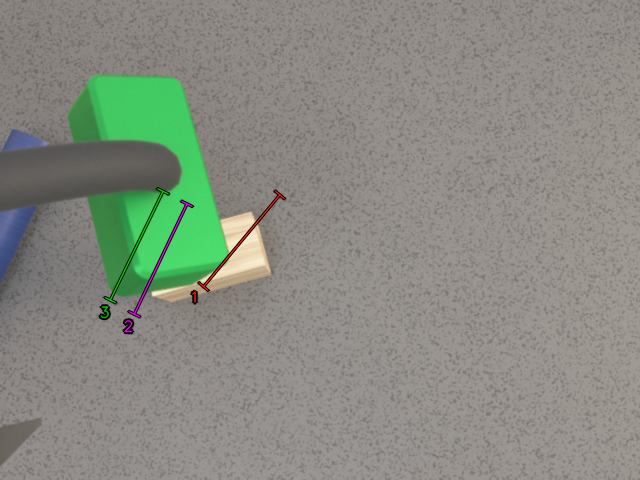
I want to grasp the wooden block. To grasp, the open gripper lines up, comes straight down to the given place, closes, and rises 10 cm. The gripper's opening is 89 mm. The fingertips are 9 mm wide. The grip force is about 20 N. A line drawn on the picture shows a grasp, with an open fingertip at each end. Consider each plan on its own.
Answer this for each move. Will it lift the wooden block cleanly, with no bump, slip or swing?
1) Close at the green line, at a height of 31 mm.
No
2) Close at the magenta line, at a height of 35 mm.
No
